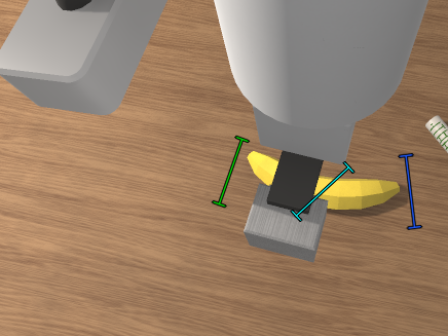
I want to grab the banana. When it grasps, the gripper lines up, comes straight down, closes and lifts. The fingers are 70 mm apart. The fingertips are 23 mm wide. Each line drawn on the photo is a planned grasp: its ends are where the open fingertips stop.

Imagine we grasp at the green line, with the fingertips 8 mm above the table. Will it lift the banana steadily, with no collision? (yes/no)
no
